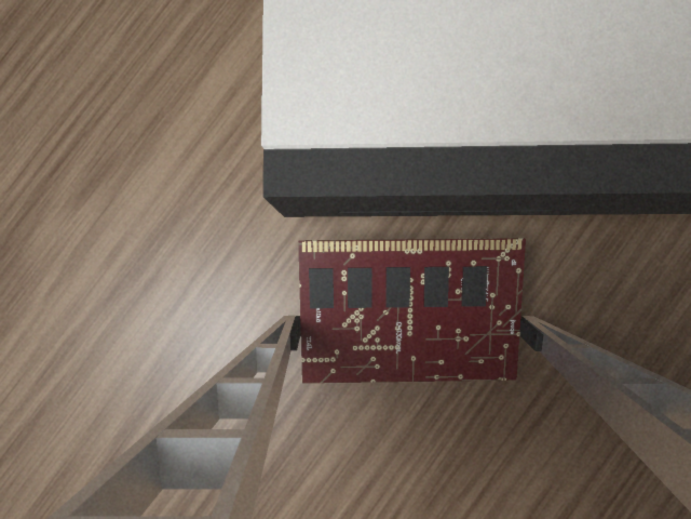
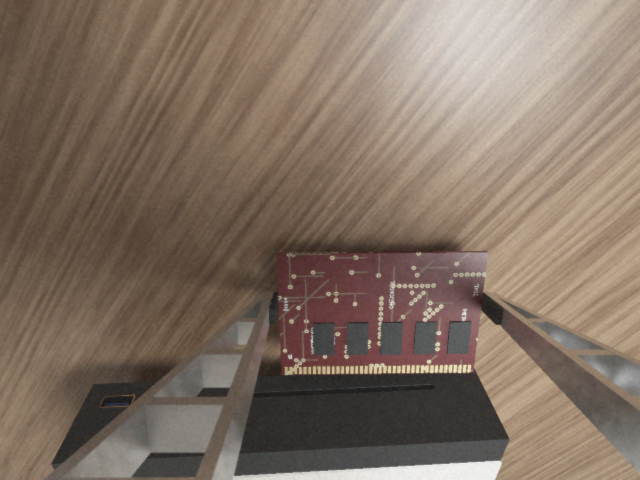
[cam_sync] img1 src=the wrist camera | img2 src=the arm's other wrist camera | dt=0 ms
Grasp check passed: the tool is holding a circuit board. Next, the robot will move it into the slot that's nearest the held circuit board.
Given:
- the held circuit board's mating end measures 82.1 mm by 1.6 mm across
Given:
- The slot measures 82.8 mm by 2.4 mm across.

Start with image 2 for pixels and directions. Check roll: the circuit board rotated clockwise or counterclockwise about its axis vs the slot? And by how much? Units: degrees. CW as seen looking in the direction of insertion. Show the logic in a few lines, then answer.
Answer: Across its leading end, its midline runs from (286, 373) to (468, 371)
Matched to the slot, that would run from (285, 376) to (466, 369)
So it's rolled about 3° clockwise
=> Clockwise, 3°

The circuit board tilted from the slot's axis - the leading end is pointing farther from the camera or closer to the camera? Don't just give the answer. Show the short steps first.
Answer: If it were straight, the circuit board would be seen about 41° from end-on
It's seen about 55° from end-on
Its rear end leans 55 - 41 = 14° farther from the camera, so its leading end points closer to the camera
=> Closer

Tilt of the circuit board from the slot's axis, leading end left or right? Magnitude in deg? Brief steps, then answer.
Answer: Leading end at (377, 372)
50 mm back along its center line: (381, 263)
If it were straight, that would be at (388, 278)
The difference has a component of 6.7 px left
At about 2.68 px/mm, that's 6.7 / 2.68 = 2.5 mm
Its rear end leans asin(2.5 / 50) = 3° that way, so its leading end points right
=> Right, 3°

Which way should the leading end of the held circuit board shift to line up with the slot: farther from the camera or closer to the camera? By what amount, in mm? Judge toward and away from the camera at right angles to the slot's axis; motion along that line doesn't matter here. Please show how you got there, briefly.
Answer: Image 2: leading end at (377, 372), slot at (341, 390)
Image 1: leading end at (412, 239), slot at (453, 211)
Let g be the gap along the axis, d the offset away from image 2's camera, and s the offset to the right in image 2
s ≈ 14.6 mm
In image 2 it looks 8.3 mm out along the axis: 0.62 g + 0.79 d - 0.05 s = 8.3
In image 1 it looks 9.4 mm out along the axis: 0.98 g + 0.16 d - 0.07 s = 9.4
Solving: g = 10.1 mm, d = 3.5 mm
=> Closer, 3.5 mm

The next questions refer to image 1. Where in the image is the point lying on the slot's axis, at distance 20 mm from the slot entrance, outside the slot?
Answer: (454, 266)

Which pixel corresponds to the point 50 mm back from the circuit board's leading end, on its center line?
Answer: (409, 369)

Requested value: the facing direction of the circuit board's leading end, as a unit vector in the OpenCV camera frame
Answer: [-0.01, -0.99, -0.17]

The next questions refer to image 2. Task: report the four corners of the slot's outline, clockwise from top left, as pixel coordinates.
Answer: (249, 392), (430, 384), (432, 388), (249, 397)

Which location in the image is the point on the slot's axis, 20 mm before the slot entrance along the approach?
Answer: (343, 358)

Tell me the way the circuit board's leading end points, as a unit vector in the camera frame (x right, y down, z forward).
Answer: [0.01, 0.96, 0.29]

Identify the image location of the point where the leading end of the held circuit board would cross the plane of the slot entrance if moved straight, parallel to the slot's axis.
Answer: (375, 388)

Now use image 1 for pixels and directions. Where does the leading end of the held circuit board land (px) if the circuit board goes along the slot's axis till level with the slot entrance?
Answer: (411, 211)
